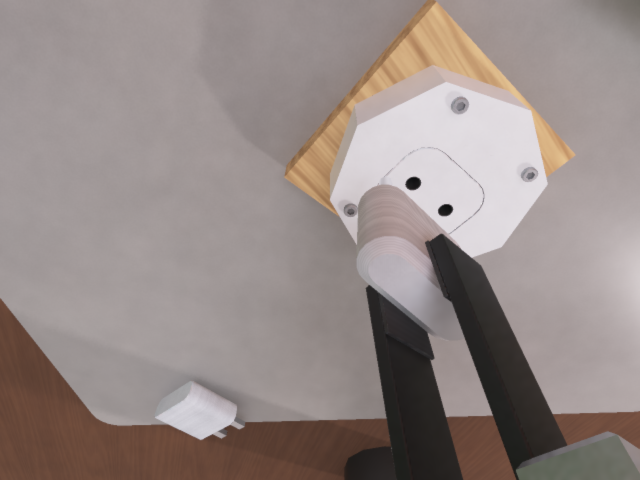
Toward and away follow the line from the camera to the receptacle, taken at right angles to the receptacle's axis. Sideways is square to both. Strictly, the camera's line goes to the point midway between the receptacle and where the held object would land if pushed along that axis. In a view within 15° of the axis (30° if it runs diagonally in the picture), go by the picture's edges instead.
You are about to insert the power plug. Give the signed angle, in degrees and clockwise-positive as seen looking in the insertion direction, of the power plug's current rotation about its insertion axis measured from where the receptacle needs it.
+2.6°
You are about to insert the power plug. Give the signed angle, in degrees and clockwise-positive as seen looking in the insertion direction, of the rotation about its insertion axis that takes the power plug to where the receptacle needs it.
-2.6°
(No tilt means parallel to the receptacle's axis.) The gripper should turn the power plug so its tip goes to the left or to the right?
So the tip goes to the left.
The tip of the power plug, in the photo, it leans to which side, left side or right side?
right
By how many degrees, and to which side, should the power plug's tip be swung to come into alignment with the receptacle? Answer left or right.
1.9 degrees, left
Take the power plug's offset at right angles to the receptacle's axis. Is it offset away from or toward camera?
Toward
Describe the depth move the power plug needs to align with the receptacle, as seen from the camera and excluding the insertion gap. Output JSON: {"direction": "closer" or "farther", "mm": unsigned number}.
{"direction": "farther", "mm": 17.0}
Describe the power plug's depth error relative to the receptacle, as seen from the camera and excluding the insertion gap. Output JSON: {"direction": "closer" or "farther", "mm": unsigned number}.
{"direction": "closer", "mm": 17.0}
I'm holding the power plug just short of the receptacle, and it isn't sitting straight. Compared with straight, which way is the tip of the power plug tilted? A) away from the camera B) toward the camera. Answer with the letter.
A
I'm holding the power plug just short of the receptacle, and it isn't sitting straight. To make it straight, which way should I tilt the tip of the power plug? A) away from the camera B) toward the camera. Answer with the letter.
B
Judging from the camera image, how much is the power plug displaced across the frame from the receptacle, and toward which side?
8.6 mm toward the left
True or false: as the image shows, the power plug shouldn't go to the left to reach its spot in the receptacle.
True
